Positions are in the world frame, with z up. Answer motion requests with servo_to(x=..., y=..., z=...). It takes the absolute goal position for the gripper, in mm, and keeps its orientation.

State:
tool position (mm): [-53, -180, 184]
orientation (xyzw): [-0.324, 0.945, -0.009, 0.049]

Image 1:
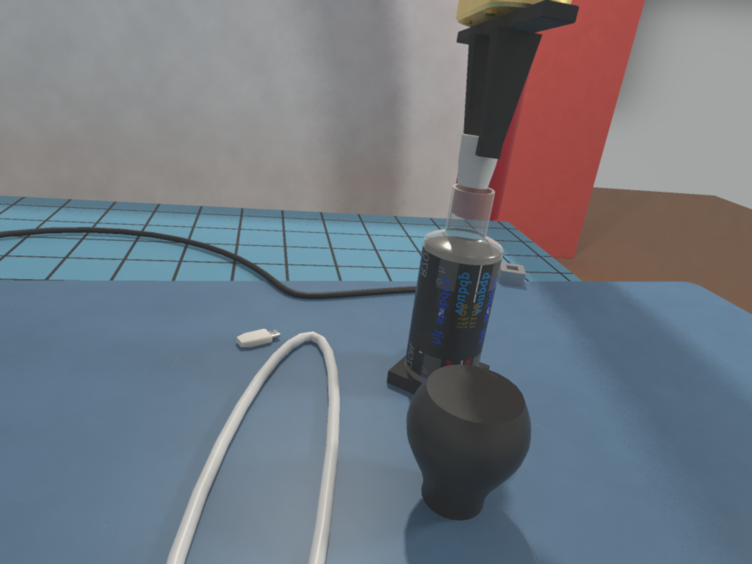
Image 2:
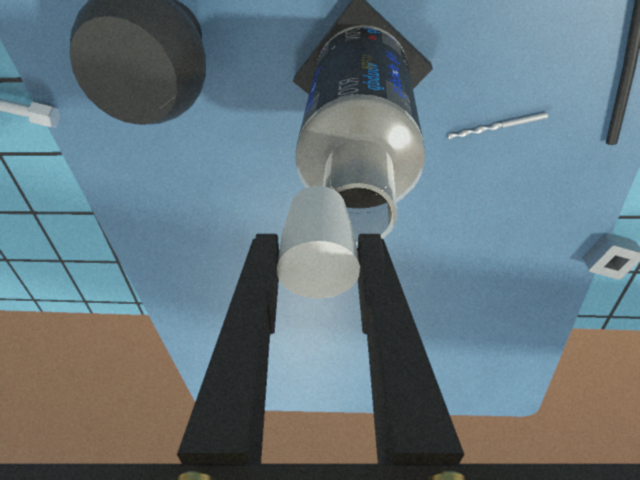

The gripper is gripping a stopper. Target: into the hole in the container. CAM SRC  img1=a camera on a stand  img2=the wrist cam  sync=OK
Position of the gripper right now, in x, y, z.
[-53, -180, 184]
